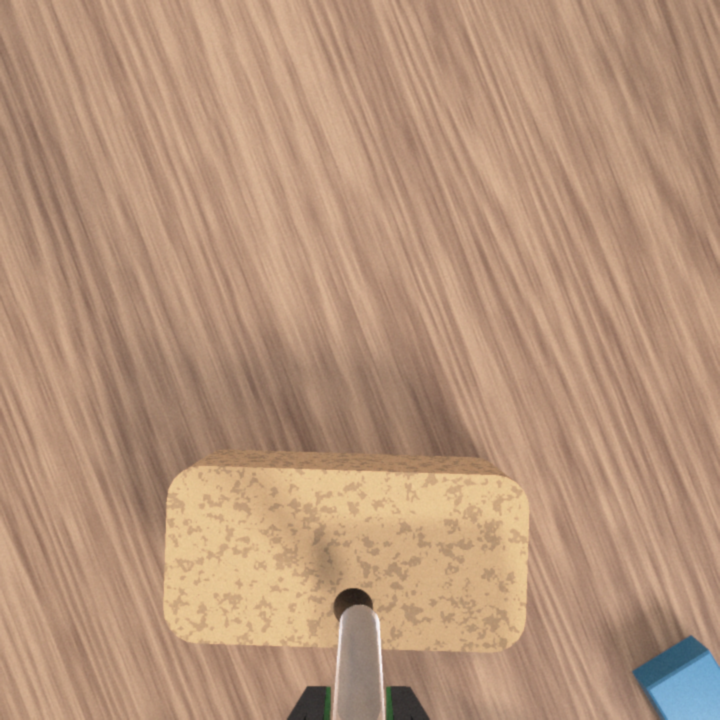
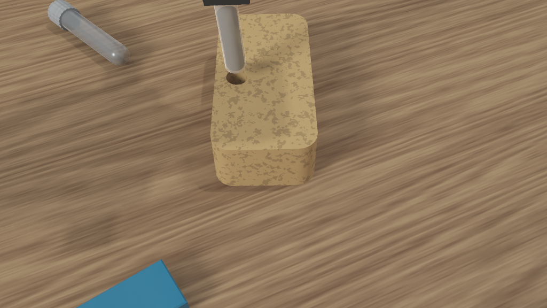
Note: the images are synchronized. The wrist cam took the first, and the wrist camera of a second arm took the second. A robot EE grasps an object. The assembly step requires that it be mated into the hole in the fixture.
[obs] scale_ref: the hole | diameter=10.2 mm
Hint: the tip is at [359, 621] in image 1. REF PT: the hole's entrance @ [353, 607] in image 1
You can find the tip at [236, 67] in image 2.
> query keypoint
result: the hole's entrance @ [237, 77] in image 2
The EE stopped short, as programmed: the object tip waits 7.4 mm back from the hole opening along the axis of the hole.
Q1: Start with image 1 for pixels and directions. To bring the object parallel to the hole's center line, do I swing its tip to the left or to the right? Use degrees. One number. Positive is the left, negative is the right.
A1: 0
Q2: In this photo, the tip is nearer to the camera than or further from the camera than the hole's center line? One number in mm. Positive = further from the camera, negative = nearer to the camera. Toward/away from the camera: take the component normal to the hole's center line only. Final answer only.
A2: 0
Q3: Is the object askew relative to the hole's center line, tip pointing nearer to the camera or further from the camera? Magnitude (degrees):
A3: Nearer, 4°
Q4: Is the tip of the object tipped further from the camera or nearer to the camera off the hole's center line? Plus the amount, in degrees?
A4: Nearer, 4°
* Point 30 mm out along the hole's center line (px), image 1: [351, 676]
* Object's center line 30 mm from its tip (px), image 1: [358, 709]
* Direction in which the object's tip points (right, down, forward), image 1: [0.00, -0.07, 1.00]
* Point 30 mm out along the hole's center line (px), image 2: [232, 23]
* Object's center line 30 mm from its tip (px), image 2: [226, 10]
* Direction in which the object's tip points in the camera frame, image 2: [0.07, 0.63, 0.77]
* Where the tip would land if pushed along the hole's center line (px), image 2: [237, 79]
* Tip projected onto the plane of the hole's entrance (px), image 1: [359, 607]
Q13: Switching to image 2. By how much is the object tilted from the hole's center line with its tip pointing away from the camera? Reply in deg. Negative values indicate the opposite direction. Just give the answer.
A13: 0
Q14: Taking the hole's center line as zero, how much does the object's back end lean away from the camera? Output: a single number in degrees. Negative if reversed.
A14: 0
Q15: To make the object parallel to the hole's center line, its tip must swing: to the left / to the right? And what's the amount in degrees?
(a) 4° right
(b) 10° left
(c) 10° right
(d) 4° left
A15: d
